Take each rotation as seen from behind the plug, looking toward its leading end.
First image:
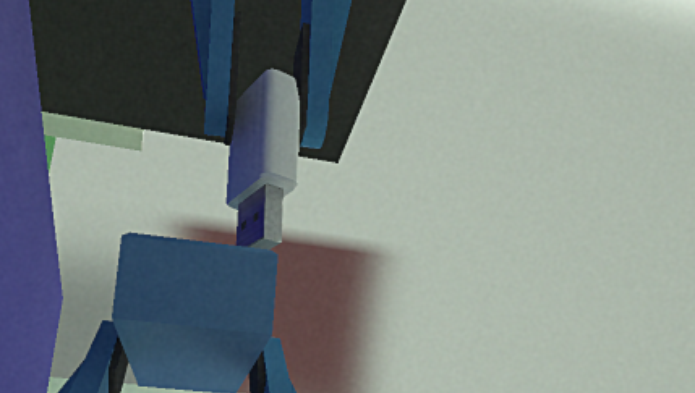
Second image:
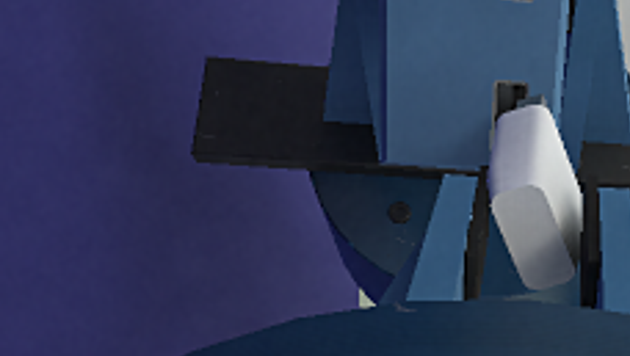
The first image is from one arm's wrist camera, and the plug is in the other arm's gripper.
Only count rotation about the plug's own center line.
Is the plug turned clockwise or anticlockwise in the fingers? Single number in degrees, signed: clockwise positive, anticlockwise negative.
-23.5
